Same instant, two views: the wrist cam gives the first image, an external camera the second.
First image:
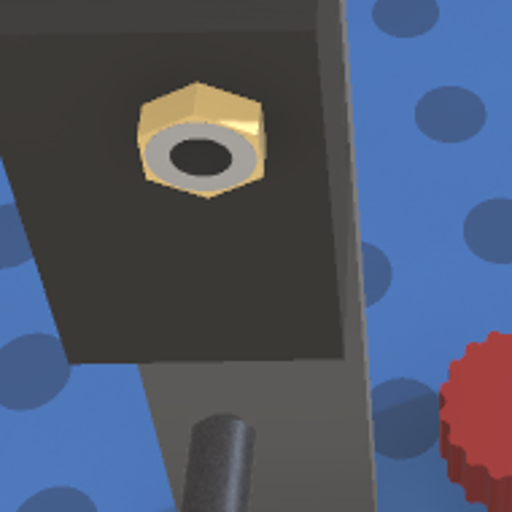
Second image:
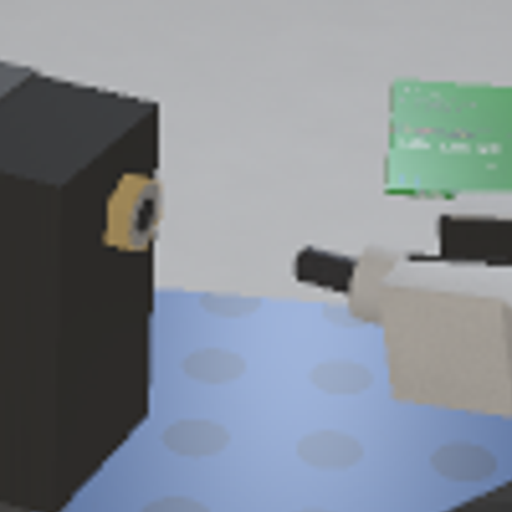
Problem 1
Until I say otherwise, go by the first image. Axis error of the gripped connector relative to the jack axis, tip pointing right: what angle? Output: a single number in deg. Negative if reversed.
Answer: 1
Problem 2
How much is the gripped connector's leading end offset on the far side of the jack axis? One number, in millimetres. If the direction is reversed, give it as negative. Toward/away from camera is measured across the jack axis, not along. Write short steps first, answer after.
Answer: The first image: tip at [224, 424], jack at [201, 157]
The second image: tip at [299, 262], jack at [145, 215]
Let g be the gap along the axis, d the offset away from the first image's camera, and s the offset to the right in the first image
s ≈ 4.6 mm
In the first image it looks 21.5 mm out along the axis: 0.8 g + 0.6 d - 0.01 s = 21.5
In the second image it looks 1.1 mm across the axis (down is positive): 0.93 d - 0.37 s = 1.1
Solving: g = 24.7 mm, d = 3.0 mm
Final answer: 3.0
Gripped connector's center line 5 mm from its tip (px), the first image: [217, 483]
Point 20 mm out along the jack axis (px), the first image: [176, 351]
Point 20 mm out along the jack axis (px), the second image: [262, 245]
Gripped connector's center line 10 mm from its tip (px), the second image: [358, 278]
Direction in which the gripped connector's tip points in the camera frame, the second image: [-0.92, -0.18, 0.35]
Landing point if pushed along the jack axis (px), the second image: [156, 225]
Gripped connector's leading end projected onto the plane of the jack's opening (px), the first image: [247, 180]
